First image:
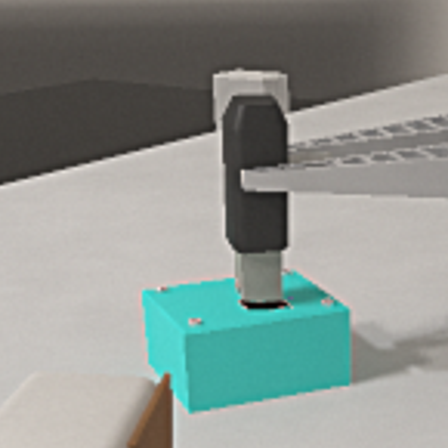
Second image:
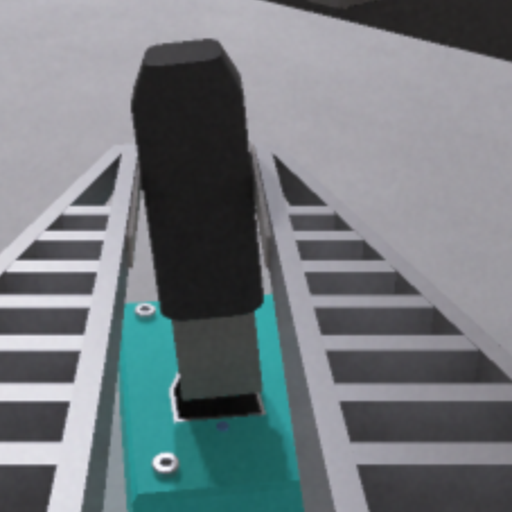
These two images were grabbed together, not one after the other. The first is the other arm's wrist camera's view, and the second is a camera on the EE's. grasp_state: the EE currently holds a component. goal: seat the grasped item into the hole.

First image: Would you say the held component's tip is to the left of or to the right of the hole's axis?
left
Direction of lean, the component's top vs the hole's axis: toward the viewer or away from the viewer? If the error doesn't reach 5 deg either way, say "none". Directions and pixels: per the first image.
toward
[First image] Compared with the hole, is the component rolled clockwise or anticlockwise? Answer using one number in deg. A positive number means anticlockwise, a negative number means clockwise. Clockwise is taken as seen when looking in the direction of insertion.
-7
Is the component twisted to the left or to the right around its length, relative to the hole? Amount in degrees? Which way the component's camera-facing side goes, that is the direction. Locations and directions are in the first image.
left, 7 deg
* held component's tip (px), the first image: (258, 293)
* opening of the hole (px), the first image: (263, 302)
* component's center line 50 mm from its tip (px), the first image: (255, 129)
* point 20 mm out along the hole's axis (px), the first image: (260, 238)
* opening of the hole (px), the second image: (214, 391)
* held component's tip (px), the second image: (221, 374)
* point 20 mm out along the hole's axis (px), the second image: (215, 290)
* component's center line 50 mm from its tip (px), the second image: (188, 102)
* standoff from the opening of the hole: 3 mm
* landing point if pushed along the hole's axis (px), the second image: (221, 387)
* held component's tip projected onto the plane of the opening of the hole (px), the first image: (258, 302)
